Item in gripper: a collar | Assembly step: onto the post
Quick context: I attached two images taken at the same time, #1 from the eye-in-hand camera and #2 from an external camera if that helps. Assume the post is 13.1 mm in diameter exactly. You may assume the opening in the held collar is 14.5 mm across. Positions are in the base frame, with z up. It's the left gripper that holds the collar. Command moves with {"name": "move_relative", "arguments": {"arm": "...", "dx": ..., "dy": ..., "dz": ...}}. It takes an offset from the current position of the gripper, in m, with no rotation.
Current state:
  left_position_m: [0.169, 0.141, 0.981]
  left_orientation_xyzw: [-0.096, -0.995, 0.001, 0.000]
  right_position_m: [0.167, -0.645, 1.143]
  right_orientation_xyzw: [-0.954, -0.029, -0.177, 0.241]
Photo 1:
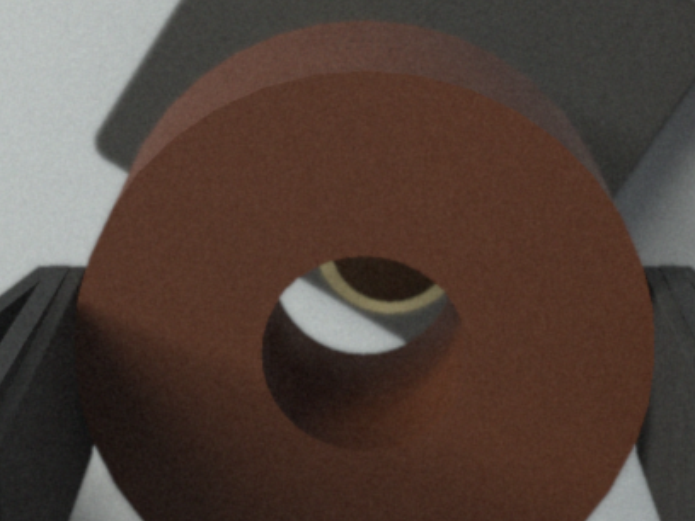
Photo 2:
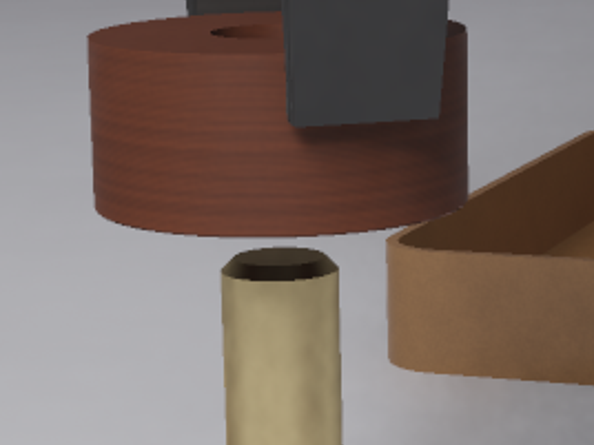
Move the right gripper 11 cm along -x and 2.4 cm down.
{"name": "move_relative", "arguments": {"arm": "right", "dx": -0.110, "dy": 0.000, "dz": -0.024}}
